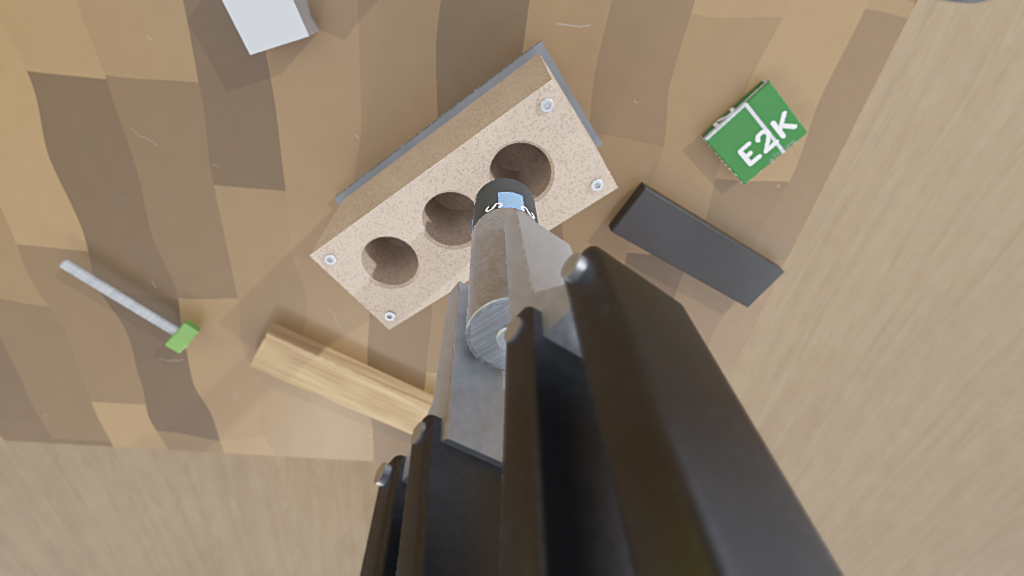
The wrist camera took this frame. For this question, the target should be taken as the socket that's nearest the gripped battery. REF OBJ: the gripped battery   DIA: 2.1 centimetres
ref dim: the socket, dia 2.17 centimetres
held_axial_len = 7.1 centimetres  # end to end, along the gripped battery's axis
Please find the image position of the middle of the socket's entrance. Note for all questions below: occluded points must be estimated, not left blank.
(520, 174)
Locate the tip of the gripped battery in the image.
(504, 207)
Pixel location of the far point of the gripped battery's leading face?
(506, 234)
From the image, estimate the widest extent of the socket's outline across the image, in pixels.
63 px
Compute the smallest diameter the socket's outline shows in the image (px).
60 px
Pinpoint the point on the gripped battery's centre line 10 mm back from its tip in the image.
(505, 219)
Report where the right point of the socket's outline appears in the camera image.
(551, 171)
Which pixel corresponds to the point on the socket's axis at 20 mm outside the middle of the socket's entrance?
(523, 197)
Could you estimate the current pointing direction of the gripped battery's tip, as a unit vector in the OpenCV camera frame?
[-0.03, -0.56, 0.83]
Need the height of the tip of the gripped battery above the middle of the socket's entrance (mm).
7.8 mm
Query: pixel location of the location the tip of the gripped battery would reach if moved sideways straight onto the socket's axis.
(521, 183)
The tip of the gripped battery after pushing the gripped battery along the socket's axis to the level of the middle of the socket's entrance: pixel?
(503, 197)
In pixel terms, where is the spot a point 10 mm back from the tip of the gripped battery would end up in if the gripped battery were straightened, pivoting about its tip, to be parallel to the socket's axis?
(504, 219)
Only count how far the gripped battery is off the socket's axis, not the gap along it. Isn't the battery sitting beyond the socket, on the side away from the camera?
Yes
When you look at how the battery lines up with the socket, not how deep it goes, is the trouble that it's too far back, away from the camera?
Yes
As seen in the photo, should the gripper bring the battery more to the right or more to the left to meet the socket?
It should bring it more to the right.
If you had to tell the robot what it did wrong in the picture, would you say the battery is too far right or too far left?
I'd say it's too far left.
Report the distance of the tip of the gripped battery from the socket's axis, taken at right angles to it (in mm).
10.3 mm
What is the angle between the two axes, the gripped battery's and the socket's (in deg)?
0°
